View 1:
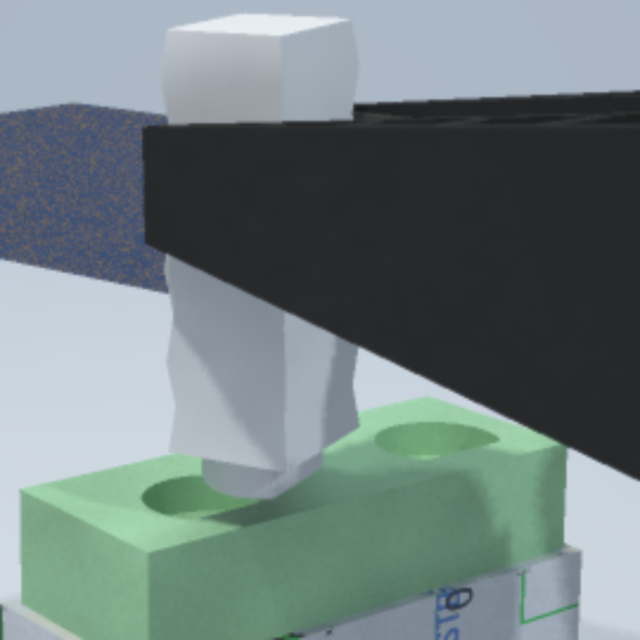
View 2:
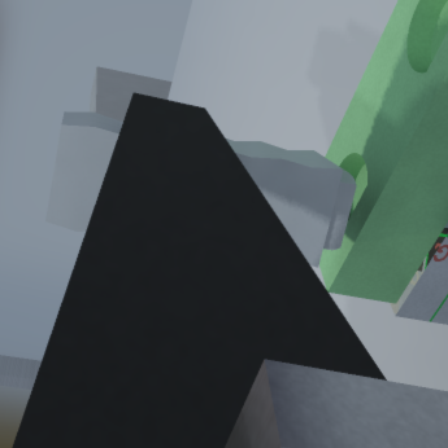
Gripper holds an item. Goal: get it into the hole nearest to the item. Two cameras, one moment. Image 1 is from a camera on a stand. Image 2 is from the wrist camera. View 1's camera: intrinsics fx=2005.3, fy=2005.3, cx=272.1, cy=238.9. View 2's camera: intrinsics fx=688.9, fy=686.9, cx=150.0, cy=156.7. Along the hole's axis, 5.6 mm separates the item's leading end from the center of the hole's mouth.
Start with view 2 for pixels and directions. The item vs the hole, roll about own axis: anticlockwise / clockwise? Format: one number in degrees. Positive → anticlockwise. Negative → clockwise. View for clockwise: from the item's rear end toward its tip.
23
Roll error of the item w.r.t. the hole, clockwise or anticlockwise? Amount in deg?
Anticlockwise, 23°
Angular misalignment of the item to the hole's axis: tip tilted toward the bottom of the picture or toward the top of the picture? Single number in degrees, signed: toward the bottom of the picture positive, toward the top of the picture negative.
-1
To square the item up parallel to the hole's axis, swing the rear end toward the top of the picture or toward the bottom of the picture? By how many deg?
Up, 1°
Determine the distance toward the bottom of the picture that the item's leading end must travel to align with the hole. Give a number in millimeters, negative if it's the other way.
-4
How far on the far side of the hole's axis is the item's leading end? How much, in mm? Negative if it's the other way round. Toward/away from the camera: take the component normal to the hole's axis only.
-10
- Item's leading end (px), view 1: x=266, y=477
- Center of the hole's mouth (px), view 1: x=211, y=496
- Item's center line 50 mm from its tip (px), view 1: x=262, y=155
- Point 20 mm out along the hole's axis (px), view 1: x=211, y=373
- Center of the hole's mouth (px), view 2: x=347, y=194
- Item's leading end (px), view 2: x=340, y=210
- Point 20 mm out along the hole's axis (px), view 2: x=273, y=180
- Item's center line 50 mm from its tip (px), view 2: x=138, y=177
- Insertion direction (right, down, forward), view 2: [0.97, 0.18, 0.14]
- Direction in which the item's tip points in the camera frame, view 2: [0.98, 0.16, 0.13]
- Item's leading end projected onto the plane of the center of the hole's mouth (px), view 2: x=362, y=214
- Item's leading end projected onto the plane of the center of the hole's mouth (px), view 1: x=266, y=512
